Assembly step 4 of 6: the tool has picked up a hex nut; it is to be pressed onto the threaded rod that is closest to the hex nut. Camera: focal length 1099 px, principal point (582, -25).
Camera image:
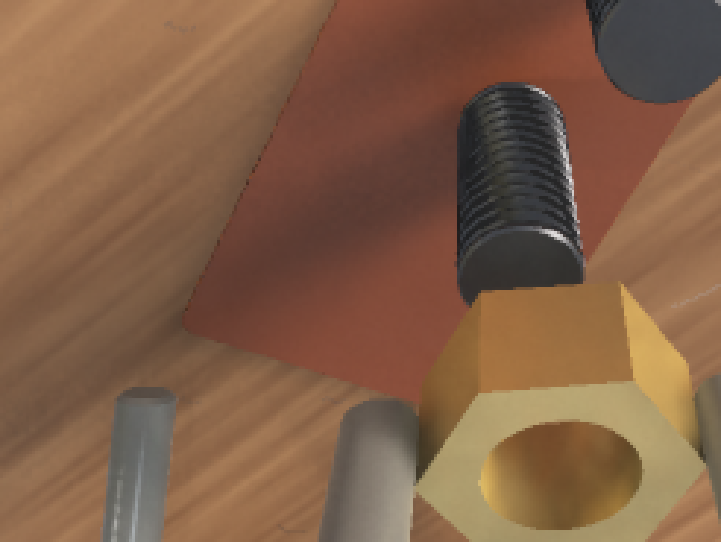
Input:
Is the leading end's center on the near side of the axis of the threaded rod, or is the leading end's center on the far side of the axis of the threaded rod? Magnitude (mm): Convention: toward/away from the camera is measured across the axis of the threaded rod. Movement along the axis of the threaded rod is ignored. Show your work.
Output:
Leading end at (555, 371), threaded rod at (521, 279)
Gap along the axis ≈ 15.2 mm
Pushed straight on, it lands at (547, 296)
Its miss has a component of 19.8 px to the far side
Scale that way ≈ 5.18 px/mm
Offset = 19.8 / 5.18 = 3.8 mm
Answer: 3.8 mm to the far side
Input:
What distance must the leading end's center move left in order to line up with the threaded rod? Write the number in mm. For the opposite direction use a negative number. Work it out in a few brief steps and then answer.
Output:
Leading end at (555, 371), threaded rod at (521, 279)
Gap along the axis ≈ 15.2 mm
Pushed straight on, it lands at (547, 296)
Its miss has a component of 25.2 px right
Scale that way ≈ 6.65 px/mm
Offset = 25.2 / 6.65 = 3.8 mm
Answer: +3.8
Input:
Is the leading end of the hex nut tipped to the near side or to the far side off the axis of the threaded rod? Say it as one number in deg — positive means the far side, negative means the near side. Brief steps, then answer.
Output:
Leading end at (555, 371)
10 mm back along its center line: (558, 431)
If it were straight, that would be at (560, 428)
The difference has a component of 2.2 px to the far side
At about 5.53 px/mm, that's 2.2 / 5.53 = 0.4 mm
Its rear end leans asin(0.4 / 10) = 2° that way, so its leading end points to the near side
Answer: -2
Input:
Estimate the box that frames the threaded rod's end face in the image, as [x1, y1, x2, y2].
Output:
[460, 230, 581, 326]
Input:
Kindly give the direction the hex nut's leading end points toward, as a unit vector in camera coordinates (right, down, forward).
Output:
[-0.07, -0.46, 0.88]
